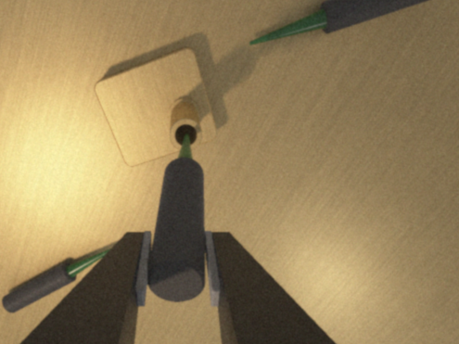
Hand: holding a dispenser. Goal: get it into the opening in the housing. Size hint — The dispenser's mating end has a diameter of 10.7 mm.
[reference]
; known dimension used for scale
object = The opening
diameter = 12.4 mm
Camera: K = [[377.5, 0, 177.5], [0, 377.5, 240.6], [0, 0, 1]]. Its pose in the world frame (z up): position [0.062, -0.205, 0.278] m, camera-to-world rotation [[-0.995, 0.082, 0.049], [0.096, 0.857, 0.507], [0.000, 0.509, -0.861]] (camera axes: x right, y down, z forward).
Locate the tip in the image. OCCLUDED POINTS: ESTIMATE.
(186, 136)

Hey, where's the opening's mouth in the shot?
(185, 135)

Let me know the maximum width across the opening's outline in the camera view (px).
22 px

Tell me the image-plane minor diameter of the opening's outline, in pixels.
22 px

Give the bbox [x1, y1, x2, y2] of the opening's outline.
[174, 124, 197, 146]

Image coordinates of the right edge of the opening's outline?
(197, 134)

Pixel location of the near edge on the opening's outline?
(185, 124)

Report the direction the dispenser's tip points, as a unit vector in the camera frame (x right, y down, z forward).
[0.05, -0.60, 0.80]

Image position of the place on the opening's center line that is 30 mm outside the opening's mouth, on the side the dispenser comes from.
(187, 151)

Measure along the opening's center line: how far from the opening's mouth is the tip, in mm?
0.3 mm

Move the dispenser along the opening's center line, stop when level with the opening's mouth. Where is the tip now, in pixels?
(186, 135)

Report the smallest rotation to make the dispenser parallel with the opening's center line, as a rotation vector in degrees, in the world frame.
[6, -3, 0]

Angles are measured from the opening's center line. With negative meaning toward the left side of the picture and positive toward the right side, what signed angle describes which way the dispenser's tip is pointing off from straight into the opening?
+3°

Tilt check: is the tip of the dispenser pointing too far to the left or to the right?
right

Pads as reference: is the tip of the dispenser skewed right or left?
Right

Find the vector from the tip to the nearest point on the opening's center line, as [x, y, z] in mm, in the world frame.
[0.5, -0.3, 0.0]

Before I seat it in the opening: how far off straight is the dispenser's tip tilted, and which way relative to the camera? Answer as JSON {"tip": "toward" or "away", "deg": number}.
{"tip": "toward", "deg": 6}

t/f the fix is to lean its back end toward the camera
true

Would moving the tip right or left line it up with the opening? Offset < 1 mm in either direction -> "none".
none
